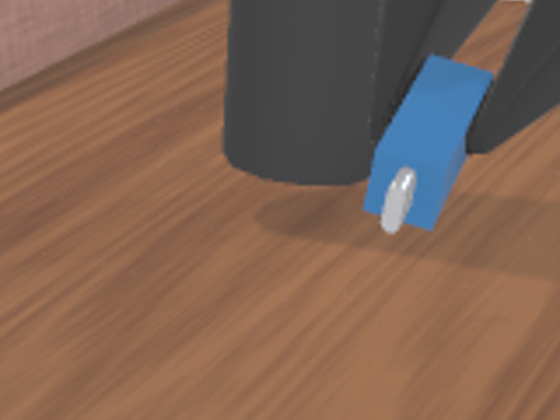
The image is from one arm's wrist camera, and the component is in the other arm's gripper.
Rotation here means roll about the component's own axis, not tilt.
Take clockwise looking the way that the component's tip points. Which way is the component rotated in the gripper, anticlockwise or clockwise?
Anticlockwise

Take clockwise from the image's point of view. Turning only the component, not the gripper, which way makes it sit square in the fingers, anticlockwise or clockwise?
Anticlockwise
